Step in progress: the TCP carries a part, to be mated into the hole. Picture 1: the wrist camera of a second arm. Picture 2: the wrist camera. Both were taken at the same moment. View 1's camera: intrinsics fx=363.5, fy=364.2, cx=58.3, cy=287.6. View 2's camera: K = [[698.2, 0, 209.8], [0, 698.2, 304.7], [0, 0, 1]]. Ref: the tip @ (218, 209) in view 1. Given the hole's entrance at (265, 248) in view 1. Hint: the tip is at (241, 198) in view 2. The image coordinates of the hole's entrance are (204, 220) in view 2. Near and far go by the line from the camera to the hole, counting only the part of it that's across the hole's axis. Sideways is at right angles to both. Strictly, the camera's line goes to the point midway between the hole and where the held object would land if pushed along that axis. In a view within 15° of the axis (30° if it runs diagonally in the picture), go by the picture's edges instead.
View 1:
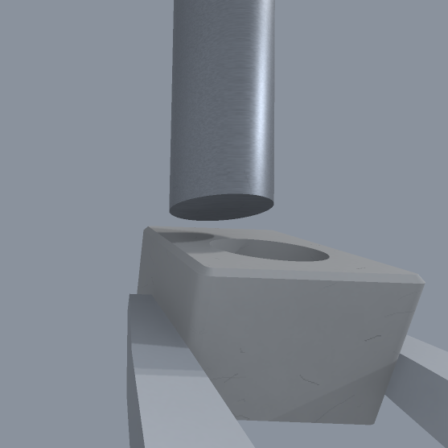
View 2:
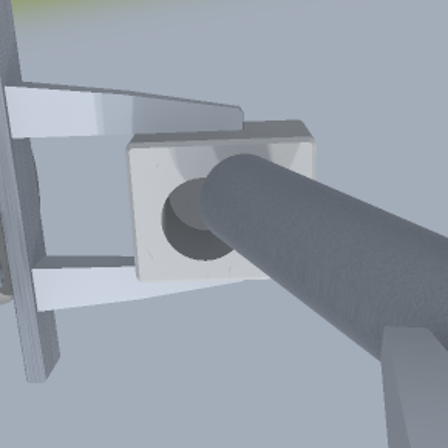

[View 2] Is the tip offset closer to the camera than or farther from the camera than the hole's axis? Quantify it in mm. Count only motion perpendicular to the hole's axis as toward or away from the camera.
7.4 mm closer

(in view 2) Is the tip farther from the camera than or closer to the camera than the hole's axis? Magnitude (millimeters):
7.4 mm closer

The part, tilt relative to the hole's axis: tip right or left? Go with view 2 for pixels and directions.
Left

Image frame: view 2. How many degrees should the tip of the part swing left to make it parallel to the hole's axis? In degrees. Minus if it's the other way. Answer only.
-22

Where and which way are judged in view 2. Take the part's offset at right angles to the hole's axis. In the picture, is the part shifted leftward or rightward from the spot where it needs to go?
It's shifted rightward.

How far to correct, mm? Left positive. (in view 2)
9.1 mm

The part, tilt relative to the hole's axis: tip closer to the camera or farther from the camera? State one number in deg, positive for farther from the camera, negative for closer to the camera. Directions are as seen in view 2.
+1

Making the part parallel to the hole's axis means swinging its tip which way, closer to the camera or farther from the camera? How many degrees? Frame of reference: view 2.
1 degree closer
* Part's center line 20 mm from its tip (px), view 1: (220, 122)
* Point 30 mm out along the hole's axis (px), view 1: (300, 84)
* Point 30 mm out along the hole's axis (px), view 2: (200, 260)
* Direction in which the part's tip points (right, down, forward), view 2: [-0.35, -0.36, 0.86]
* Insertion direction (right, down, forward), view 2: [0.02, -0.40, 0.92]
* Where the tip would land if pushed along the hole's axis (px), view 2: (240, 191)
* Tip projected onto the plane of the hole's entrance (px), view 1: (213, 238)
